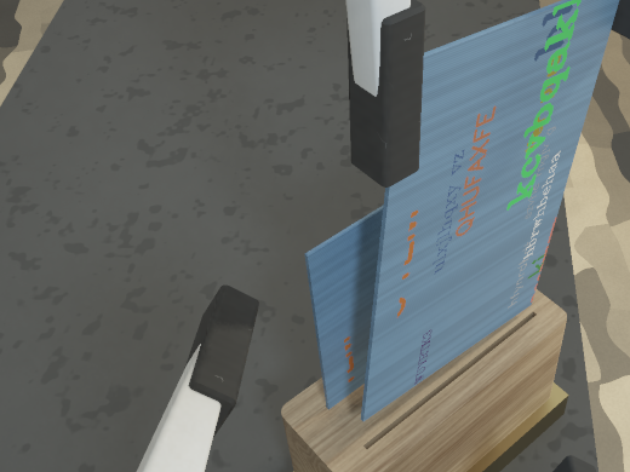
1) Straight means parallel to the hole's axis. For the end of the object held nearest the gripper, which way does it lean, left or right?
right
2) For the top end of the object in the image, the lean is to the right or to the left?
right
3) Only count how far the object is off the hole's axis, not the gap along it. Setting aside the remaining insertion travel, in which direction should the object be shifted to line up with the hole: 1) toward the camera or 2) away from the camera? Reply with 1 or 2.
1
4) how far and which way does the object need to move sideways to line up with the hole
0.9 mm right
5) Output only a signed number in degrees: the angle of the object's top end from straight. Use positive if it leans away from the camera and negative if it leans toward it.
5
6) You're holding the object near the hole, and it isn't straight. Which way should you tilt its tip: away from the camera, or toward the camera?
away
